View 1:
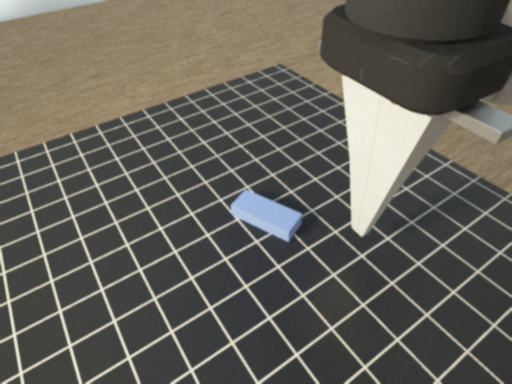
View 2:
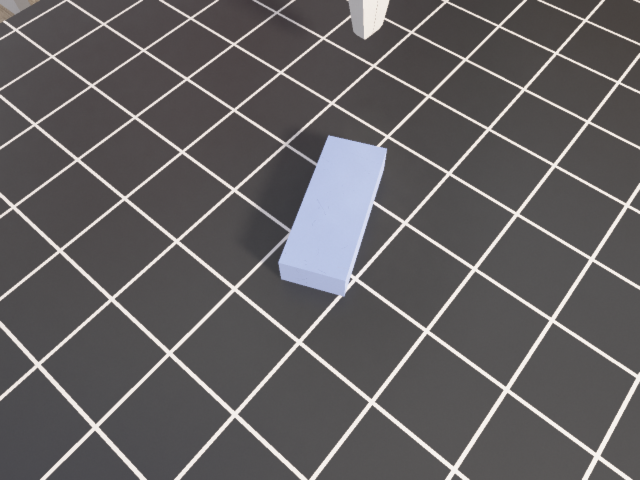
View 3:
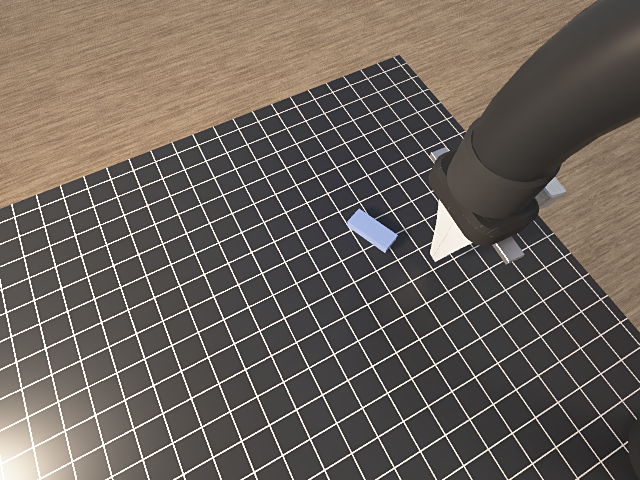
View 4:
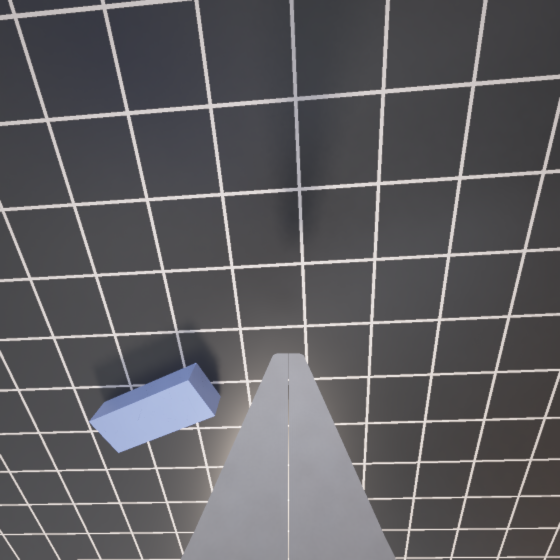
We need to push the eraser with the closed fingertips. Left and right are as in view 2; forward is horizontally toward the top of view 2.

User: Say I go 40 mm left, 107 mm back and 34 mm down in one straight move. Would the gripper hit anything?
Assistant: Yes
